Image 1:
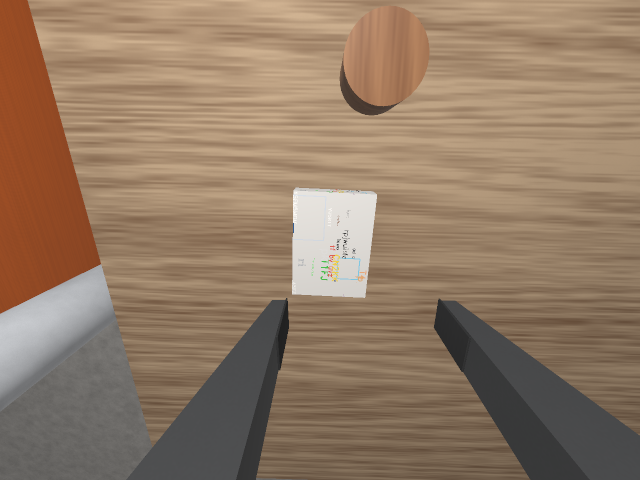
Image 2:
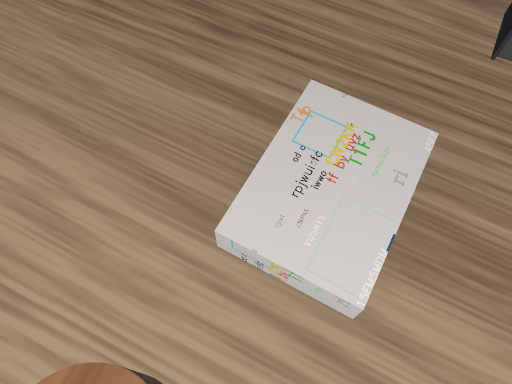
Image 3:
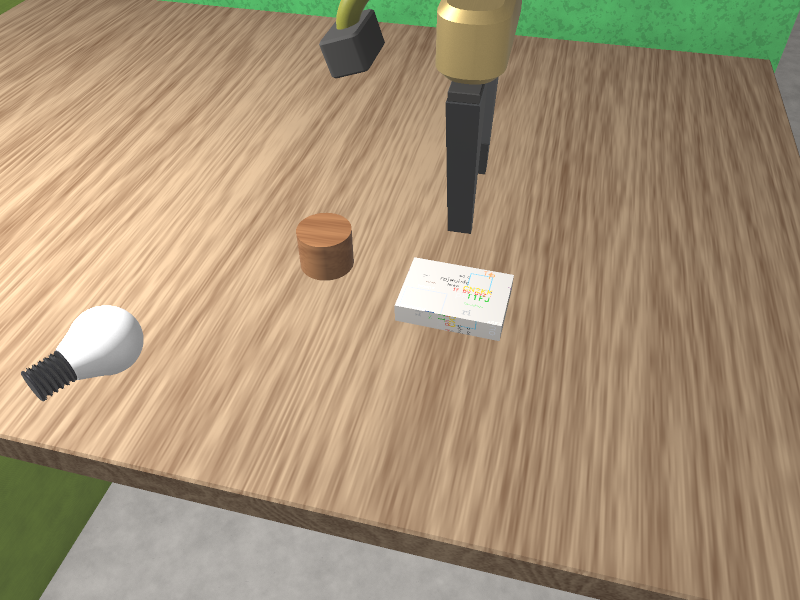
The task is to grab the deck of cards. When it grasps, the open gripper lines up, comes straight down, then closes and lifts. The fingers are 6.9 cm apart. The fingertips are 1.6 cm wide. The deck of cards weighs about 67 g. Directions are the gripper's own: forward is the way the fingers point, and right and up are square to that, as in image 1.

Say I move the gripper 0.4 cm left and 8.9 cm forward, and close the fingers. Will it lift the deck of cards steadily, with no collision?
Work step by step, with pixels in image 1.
Open fingertips: (298, 247) and (384, 247)
Their height above the table: 0.7 cm
Way in: a finger hits the deck of cards at (296, 242).
Answer: No

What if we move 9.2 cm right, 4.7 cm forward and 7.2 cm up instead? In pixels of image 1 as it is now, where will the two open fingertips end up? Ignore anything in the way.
(461, 150) and (589, 149)

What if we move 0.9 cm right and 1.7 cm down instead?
(307, 343) and (448, 343)

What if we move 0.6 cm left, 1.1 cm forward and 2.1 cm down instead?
(281, 333) and (410, 333)

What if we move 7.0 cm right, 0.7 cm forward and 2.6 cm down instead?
(424, 347) and (558, 348)

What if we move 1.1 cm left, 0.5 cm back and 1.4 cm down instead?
(264, 344) and (412, 345)

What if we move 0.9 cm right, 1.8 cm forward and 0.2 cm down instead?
(309, 296) and (438, 296)

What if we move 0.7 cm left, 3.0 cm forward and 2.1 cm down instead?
(285, 313) and (399, 314)

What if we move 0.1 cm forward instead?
(288, 312) and (435, 312)
